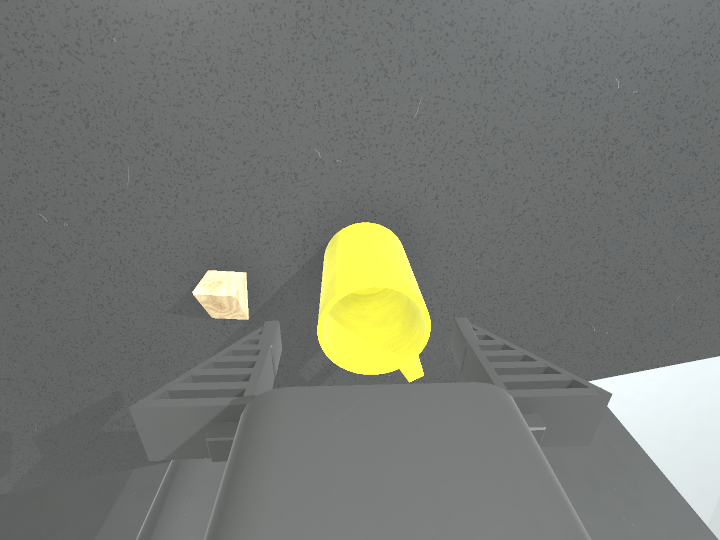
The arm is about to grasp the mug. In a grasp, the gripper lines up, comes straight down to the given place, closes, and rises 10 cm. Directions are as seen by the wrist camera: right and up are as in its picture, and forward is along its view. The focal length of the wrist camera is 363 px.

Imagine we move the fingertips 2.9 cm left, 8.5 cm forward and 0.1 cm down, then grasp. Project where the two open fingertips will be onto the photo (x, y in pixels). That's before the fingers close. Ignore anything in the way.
(264, 313) and (372, 311)

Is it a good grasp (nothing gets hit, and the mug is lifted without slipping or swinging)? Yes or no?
Yes

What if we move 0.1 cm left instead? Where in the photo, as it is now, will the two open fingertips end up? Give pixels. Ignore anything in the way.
(278, 334) and (448, 331)

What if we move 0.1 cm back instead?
(280, 335) and (451, 331)

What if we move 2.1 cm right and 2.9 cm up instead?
(331, 264) and (500, 263)

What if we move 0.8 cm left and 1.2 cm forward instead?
(267, 330) and (425, 327)
